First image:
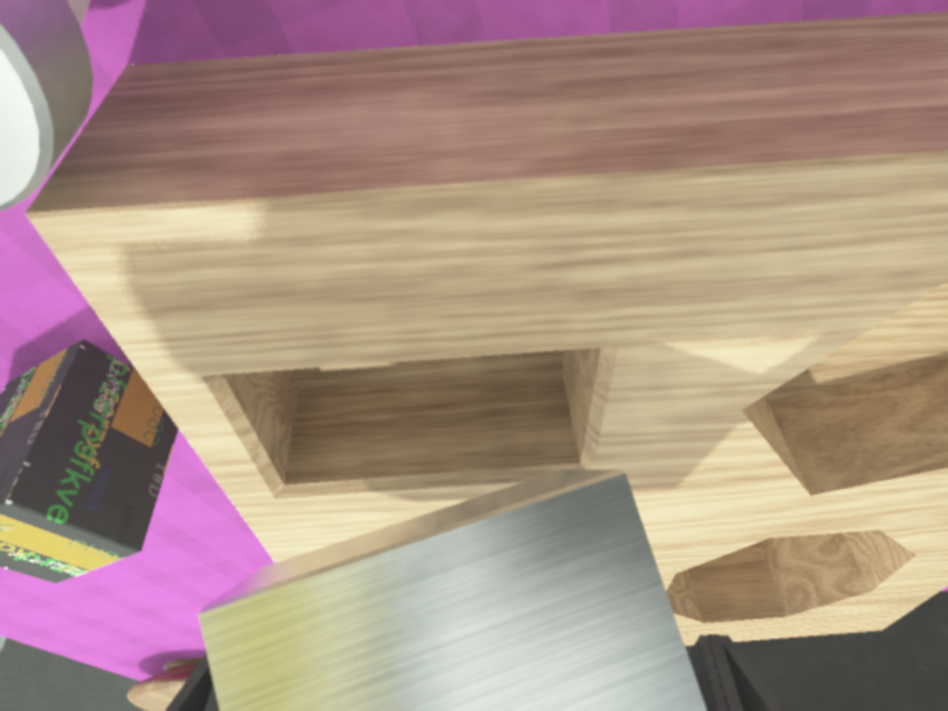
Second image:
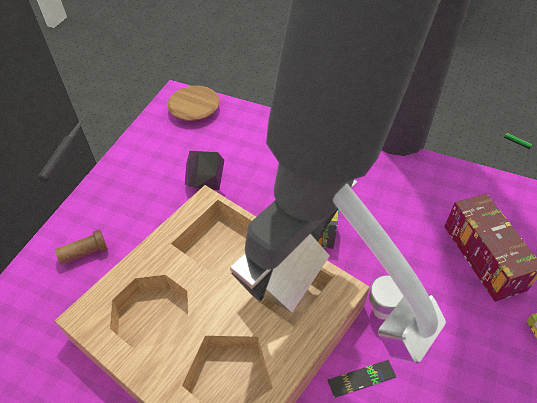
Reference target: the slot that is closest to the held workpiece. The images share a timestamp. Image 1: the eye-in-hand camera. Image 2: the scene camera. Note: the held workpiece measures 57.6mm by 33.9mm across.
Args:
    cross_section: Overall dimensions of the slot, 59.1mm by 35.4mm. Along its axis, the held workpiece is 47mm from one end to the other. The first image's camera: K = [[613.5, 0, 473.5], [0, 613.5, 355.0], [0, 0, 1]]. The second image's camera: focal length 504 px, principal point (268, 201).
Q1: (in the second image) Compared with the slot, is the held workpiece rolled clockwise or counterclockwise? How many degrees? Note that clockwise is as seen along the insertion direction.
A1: Clockwise, 2.4 deg
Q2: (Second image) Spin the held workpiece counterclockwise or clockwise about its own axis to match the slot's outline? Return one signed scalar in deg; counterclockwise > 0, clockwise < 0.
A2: 2.4
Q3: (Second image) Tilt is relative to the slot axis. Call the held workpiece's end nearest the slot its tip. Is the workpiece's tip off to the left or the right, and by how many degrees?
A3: The right, 33.8°
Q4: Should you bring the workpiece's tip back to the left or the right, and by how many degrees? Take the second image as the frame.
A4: The left, 33.8°
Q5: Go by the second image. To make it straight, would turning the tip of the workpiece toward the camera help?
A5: No
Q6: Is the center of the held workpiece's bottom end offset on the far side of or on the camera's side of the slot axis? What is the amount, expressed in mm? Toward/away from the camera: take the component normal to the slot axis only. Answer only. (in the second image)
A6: Far side, 0.6 mm
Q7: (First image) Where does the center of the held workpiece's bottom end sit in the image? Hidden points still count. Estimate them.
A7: (420, 523)
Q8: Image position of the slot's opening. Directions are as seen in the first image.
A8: (423, 433)
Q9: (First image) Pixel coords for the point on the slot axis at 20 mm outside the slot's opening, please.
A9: (424, 542)
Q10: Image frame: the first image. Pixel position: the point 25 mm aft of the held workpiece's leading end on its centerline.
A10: (466, 686)
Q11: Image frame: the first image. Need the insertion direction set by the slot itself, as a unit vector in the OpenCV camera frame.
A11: [-0.06, -0.76, 0.65]
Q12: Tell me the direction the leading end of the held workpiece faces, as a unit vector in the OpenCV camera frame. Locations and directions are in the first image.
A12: [-0.29, -0.94, 0.15]
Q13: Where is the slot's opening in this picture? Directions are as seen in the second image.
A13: (297, 288)
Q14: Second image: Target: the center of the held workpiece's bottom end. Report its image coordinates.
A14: (298, 278)
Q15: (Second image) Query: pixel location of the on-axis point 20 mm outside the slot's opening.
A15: (298, 277)
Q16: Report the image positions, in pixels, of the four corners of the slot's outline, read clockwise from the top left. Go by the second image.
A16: (300, 255), (332, 276), (293, 325), (260, 301)
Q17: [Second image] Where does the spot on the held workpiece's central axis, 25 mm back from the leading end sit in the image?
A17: (282, 262)
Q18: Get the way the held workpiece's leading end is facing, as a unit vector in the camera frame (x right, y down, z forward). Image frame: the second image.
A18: [0.56, 0.62, 0.55]
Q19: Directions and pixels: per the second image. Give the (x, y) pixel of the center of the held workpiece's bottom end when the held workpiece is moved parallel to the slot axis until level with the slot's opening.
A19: (297, 288)
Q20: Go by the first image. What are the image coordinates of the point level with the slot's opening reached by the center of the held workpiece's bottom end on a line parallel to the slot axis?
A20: (419, 433)
